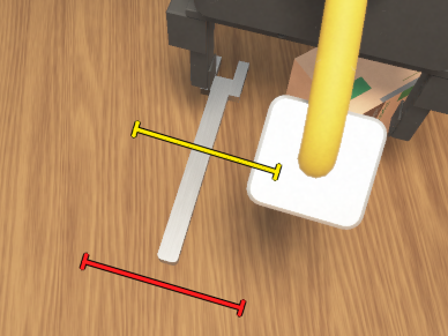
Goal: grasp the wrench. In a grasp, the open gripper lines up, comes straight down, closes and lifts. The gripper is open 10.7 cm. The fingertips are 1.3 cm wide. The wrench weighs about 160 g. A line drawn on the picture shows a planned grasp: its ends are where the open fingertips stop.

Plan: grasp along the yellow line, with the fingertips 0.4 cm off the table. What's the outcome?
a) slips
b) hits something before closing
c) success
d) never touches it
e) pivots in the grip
c
